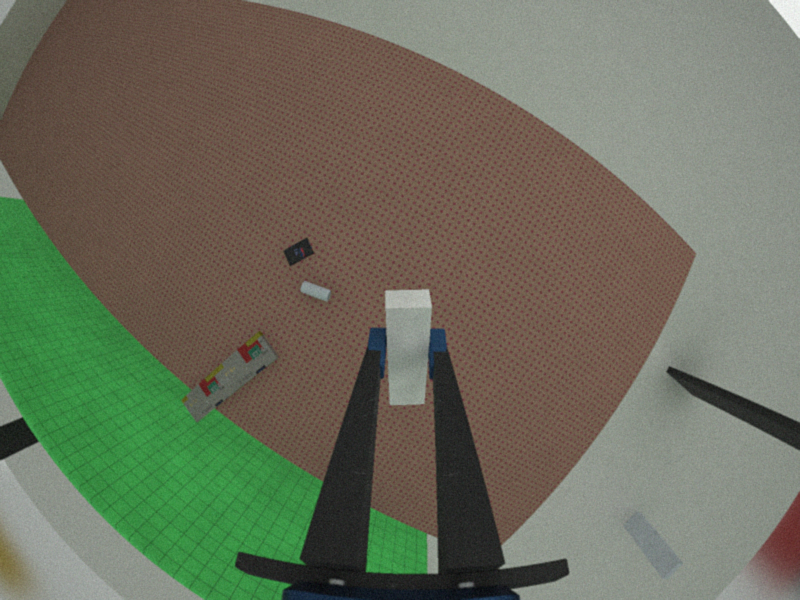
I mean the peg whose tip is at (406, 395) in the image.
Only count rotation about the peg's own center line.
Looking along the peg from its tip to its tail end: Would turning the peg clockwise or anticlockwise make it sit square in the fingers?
anticlockwise
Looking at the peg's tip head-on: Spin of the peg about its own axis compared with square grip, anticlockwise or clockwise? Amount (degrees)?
3.5° clockwise
